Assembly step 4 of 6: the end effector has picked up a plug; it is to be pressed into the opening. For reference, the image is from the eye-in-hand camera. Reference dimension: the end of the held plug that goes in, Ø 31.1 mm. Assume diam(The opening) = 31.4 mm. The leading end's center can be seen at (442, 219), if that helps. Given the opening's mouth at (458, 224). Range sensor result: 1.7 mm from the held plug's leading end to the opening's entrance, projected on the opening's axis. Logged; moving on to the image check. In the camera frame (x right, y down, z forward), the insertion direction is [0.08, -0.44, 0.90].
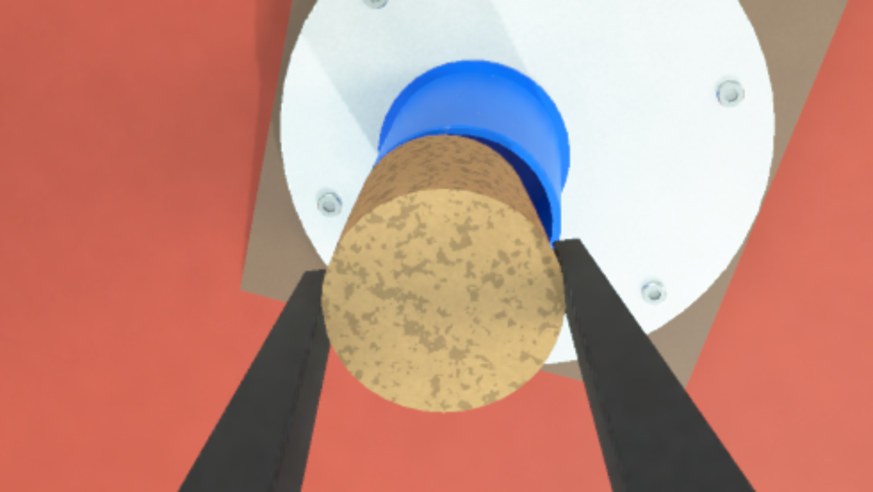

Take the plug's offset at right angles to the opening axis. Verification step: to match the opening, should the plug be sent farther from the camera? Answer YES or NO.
YES
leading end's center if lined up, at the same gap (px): (458, 228)

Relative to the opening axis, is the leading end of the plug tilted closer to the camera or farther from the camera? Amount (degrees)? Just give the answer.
farther, 3 degrees

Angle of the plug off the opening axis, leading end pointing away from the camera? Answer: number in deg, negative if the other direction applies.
3
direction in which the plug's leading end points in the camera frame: [-0.02, -0.40, 0.91]
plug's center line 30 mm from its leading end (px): (443, 291)
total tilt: 6 degrees
